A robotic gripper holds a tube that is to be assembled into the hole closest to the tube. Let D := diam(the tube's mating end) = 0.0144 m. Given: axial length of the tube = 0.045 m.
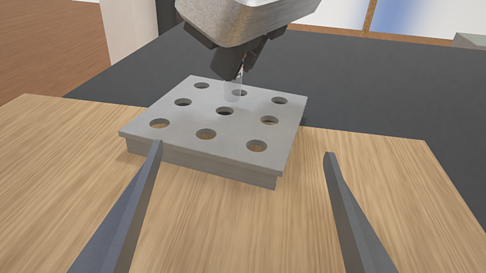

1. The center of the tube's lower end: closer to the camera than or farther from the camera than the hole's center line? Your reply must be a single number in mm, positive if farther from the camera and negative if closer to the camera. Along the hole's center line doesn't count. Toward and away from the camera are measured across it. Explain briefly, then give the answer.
Tip at (231, 98), hole at (224, 110)
Gap along the axis ≈ 9.3 mm
Pushed straight in, it lands at (231, 108)
Its miss has a component of 2.9 px farther from the camera
Scale that way ≈ 0.57 px/mm
Offset = 2.9 / 0.57 = 5.1 mm
Answer: 5.1

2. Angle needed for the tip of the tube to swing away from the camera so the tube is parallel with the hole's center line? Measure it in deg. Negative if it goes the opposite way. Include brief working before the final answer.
If it were straight, the tube would be seen about 64° from end-on
It's seen about 61° from end-on
Its back end leans 64 - 61 = 3° closer to the camera, so its tip points farther from the camera
Answer: -3

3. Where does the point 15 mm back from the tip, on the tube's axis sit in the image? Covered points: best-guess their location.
(232, 81)

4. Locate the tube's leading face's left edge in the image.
(223, 97)

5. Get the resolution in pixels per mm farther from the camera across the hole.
0.6

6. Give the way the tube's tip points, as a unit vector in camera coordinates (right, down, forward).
[-0.08, 0.80, 0.59]

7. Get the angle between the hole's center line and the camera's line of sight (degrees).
61°

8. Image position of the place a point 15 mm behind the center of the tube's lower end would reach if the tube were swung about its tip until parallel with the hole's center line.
(232, 81)

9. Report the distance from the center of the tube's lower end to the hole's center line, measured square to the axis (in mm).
7.4 mm
